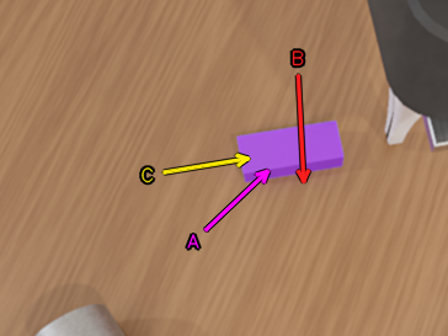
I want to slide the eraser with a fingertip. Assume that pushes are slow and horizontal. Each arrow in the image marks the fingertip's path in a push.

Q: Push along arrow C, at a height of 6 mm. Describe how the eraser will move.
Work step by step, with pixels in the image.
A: The push goes from [164, 172] to [247, 158].
In the image, it goes mostly right.
The center of mass is at [290, 151].
The push's line passes through the center of mass.
Pushing right, through the center of mass, slides it with almost no turn.
Answer: It slides along with almost no turn.
